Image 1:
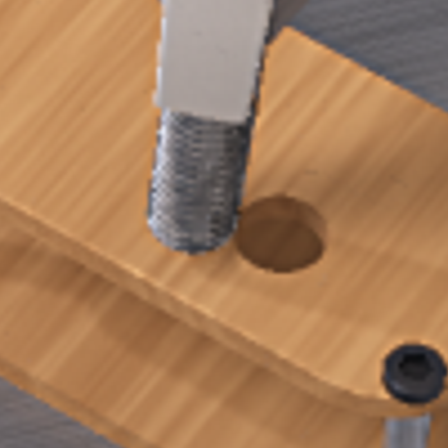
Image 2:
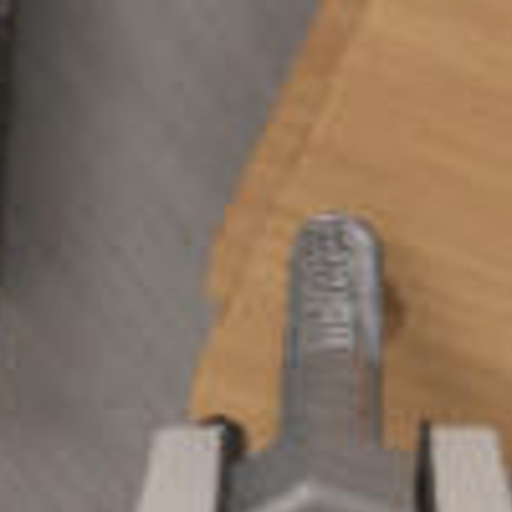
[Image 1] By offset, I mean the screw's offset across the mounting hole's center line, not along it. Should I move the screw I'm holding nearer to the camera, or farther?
I should move it farther.
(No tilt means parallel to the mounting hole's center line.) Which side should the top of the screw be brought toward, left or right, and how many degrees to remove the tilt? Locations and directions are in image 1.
Left, 3°
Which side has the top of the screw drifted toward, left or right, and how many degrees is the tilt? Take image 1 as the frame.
Right, 3°
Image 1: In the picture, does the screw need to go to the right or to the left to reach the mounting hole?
It needs to go to the right.
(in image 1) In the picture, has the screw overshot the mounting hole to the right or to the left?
It has overshot to the left.
